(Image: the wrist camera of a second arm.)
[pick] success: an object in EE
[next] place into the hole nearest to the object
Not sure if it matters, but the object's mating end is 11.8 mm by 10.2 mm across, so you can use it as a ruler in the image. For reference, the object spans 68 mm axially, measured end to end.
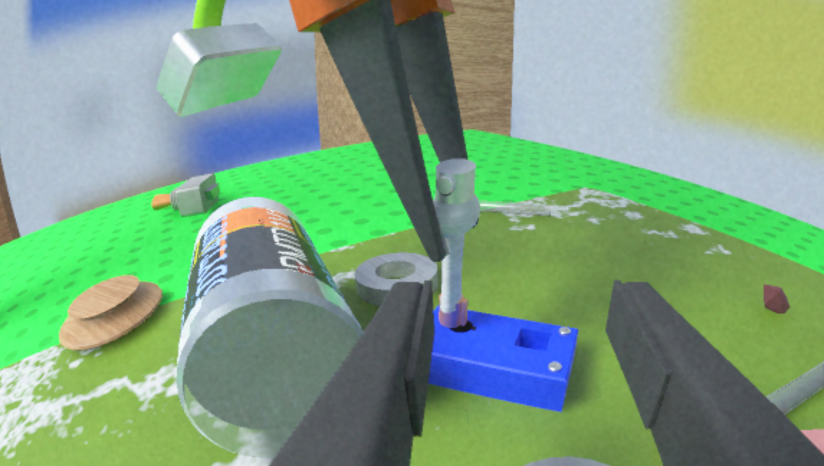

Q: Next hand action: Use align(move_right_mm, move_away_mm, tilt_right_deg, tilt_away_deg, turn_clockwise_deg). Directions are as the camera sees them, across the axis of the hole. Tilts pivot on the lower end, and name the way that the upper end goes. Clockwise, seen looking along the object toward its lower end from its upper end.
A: align(4.2, -0.4, -3, 6, 0)

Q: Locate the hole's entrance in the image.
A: [460, 325]

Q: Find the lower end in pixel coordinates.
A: [450, 320]

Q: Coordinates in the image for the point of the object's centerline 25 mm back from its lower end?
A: [452, 270]

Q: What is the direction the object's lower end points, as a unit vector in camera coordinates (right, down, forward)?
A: [-0.07, 0.82, 0.57]

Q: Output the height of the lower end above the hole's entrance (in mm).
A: 2.5

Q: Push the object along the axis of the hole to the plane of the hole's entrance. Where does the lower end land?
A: [451, 325]

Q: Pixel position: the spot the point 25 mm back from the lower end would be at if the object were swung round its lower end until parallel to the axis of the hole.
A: [449, 267]

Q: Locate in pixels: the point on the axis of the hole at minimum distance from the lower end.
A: [460, 320]
